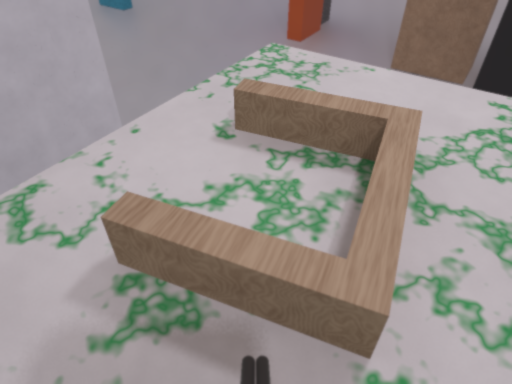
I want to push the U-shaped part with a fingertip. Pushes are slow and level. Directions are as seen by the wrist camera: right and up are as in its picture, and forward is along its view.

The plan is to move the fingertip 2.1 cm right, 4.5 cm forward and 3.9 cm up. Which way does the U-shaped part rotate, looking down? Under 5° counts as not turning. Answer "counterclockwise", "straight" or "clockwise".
straight

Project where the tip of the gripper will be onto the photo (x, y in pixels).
[298, 252]

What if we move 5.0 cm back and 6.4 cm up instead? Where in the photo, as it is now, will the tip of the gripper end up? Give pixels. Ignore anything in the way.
[255, 214]

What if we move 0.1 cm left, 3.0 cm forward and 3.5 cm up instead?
[252, 267]

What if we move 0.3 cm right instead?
[264, 380]

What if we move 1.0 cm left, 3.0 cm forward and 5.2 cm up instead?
[233, 230]
